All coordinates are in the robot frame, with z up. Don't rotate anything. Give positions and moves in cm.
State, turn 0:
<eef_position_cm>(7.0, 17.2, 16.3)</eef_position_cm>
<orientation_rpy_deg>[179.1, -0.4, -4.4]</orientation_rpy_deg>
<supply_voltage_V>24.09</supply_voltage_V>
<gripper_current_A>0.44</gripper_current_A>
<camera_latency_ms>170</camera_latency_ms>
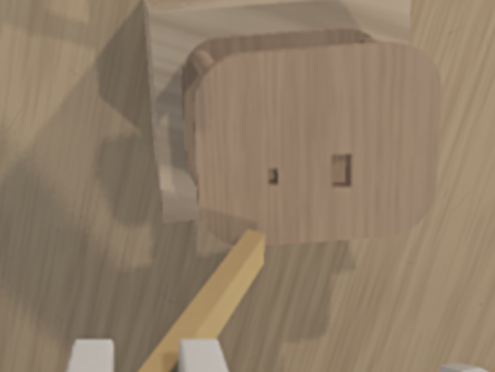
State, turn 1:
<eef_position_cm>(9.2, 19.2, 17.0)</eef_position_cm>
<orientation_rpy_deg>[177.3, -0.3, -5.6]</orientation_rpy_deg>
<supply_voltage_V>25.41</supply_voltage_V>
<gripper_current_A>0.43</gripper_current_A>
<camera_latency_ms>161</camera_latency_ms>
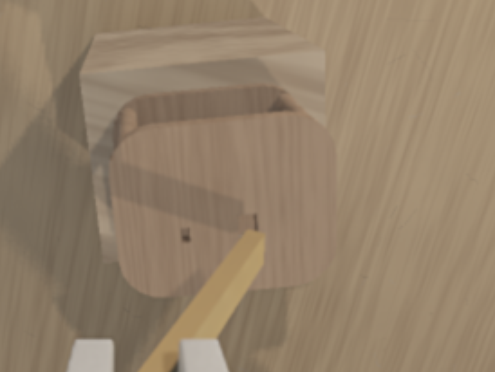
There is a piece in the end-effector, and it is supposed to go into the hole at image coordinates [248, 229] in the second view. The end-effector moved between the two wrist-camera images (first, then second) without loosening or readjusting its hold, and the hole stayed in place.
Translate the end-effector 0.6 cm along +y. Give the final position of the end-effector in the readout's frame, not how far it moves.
(9.2, 19.8, 17.0)
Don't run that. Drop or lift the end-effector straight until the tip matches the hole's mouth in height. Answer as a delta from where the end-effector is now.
(0.0, 0.0, -1.0)
